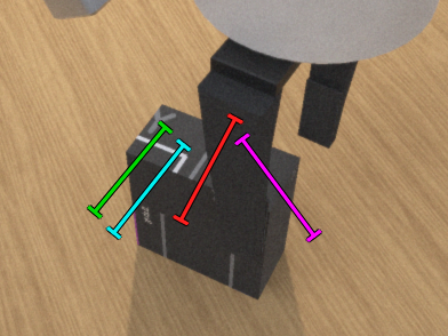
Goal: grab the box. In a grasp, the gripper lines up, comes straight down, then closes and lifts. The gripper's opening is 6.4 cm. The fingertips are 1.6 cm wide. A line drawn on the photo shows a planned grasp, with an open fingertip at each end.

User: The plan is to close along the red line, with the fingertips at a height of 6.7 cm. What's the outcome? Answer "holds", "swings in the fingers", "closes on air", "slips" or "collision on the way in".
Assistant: holds
